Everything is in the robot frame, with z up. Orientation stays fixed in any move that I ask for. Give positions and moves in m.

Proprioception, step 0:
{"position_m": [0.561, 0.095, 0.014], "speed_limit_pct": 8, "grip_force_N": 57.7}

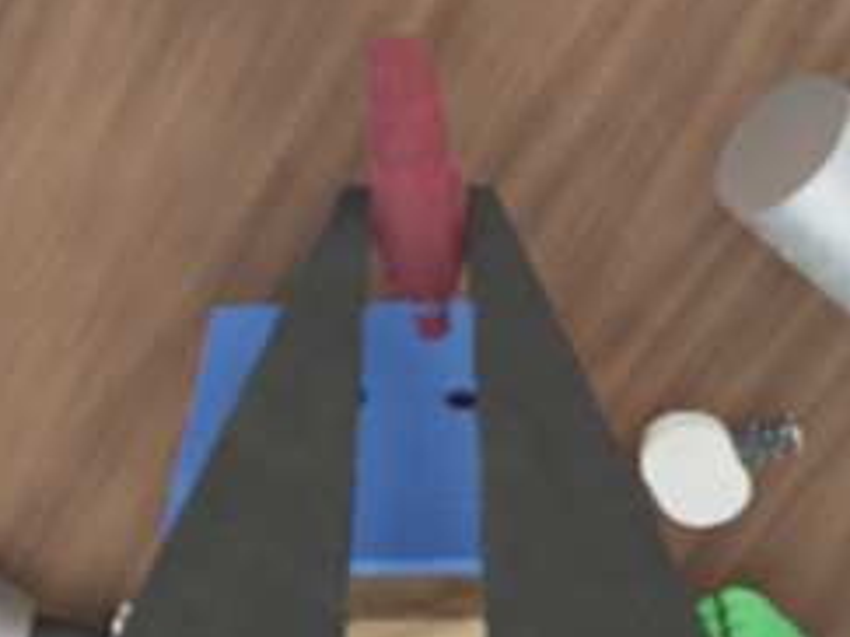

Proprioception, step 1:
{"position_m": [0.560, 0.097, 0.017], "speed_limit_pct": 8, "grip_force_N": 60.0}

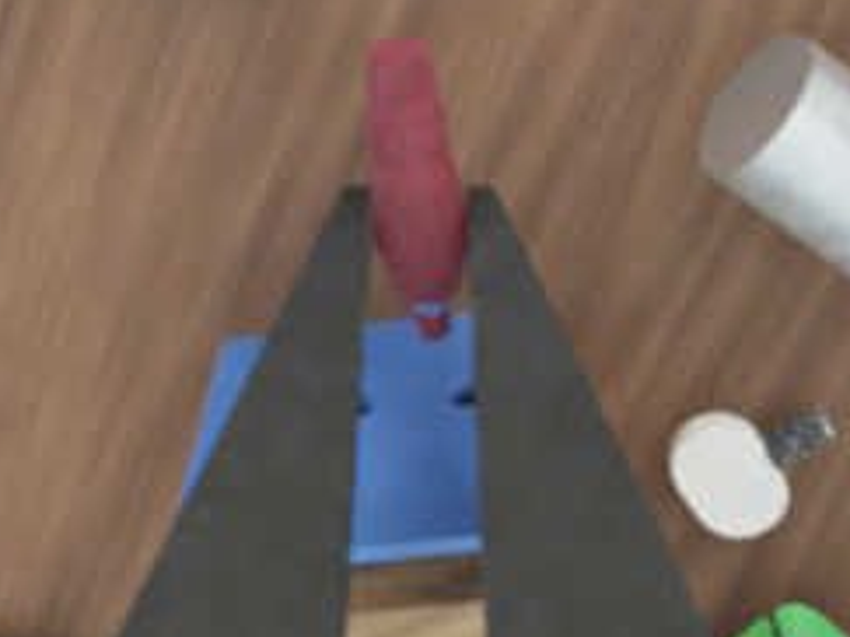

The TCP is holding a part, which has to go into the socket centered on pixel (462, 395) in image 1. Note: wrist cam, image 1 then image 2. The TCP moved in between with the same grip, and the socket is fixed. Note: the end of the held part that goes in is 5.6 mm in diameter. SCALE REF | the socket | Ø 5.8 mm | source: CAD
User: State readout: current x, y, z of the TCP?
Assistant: [0.560, 0.097, 0.017]
